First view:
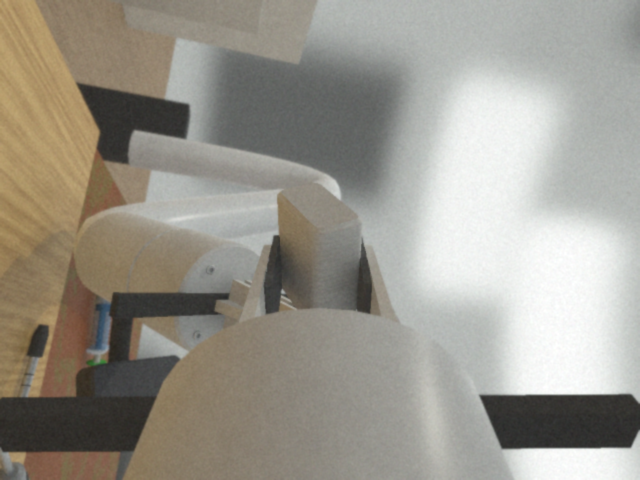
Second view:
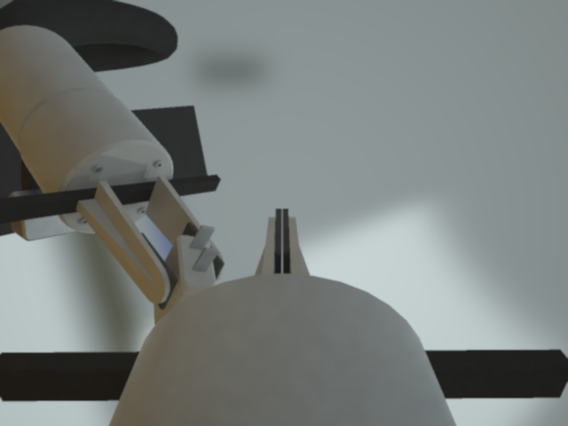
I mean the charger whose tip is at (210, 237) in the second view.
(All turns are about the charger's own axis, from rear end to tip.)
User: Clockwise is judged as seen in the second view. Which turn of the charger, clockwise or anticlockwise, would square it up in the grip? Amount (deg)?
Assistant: 27 deg anticlockwise

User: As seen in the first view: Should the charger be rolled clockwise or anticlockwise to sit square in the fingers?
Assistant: Clockwise
